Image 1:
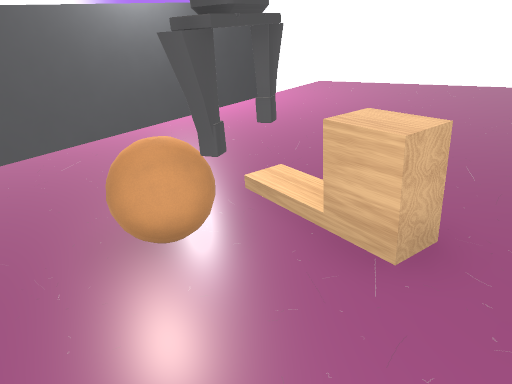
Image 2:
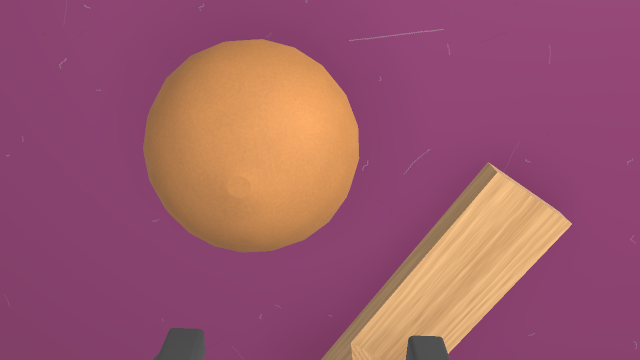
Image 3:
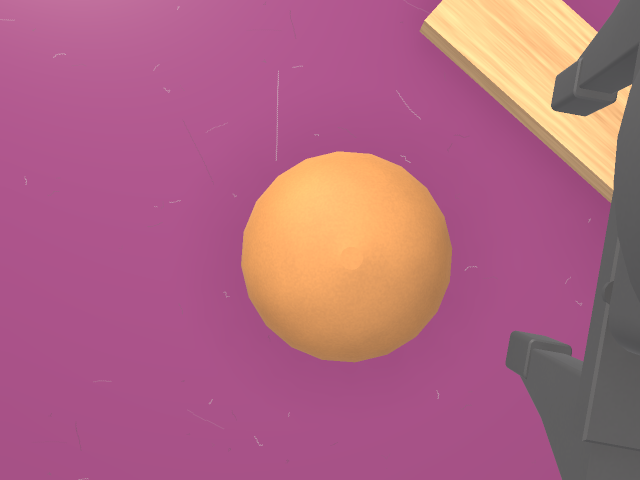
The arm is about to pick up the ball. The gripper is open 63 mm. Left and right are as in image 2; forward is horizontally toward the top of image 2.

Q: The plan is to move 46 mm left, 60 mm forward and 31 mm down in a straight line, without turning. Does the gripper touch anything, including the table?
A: Yes.
